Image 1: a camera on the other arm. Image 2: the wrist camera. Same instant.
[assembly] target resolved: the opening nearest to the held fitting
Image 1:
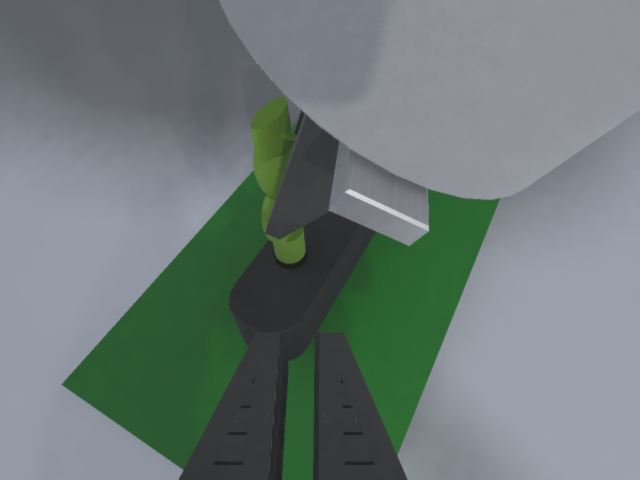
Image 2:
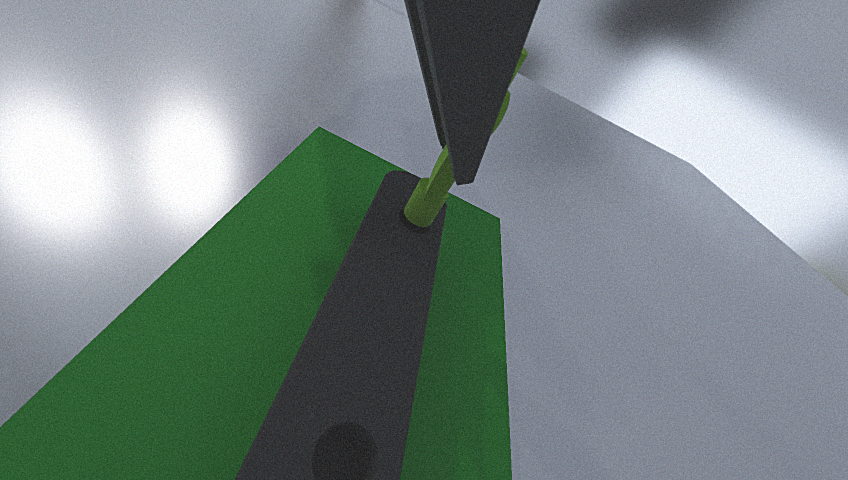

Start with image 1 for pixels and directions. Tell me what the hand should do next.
It's lined up and straight, so slide it straight in.
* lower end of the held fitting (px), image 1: (290, 251)
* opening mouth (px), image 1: (291, 254)
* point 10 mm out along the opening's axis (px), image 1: (288, 239)
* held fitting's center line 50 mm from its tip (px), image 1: (275, 154)
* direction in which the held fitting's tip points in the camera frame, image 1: [0.03, 0.59, 0.81]
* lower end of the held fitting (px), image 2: (417, 216)
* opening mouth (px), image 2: (414, 220)
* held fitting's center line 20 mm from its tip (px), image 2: (441, 176)
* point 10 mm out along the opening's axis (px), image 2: (426, 202)
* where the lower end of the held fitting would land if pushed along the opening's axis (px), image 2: (415, 220)
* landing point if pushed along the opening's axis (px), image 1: (290, 255)

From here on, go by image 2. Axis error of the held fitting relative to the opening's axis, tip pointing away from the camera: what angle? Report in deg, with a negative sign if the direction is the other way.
0
